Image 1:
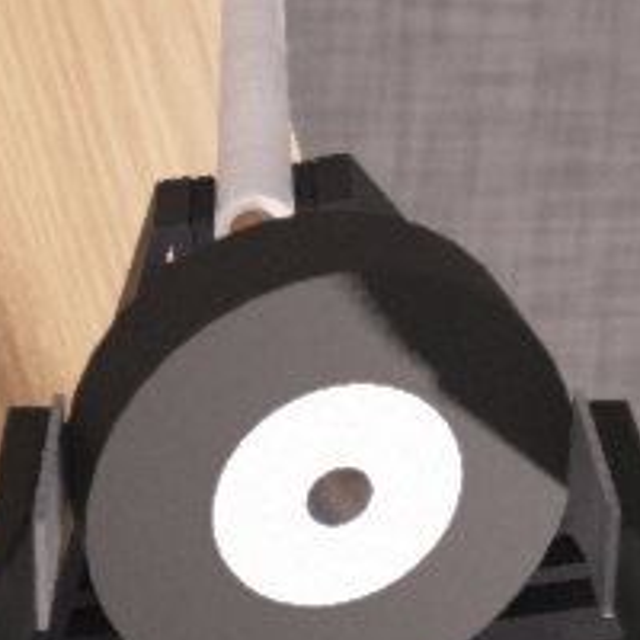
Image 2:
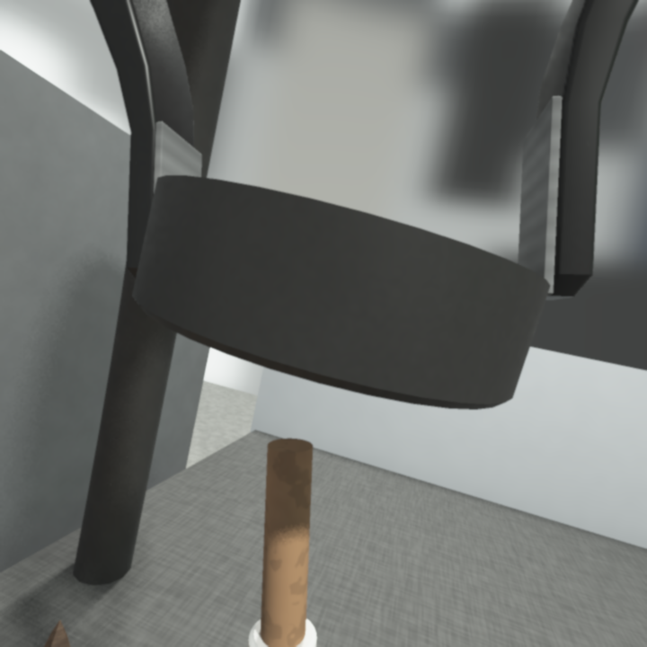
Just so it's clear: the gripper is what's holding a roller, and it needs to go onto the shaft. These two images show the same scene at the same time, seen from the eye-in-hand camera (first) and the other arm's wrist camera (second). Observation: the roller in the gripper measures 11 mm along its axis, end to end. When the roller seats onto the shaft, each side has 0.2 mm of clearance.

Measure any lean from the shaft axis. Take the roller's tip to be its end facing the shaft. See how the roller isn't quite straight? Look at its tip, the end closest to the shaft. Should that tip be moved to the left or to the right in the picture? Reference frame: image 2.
Right

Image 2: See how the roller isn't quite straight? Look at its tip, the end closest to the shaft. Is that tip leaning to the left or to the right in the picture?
Left

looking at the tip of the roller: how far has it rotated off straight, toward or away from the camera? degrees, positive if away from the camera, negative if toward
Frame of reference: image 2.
+6°

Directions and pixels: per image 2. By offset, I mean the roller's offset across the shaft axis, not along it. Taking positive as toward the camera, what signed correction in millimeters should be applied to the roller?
-2.1 mm

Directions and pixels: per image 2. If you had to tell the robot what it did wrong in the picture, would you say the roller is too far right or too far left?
I'd say it's too far right.
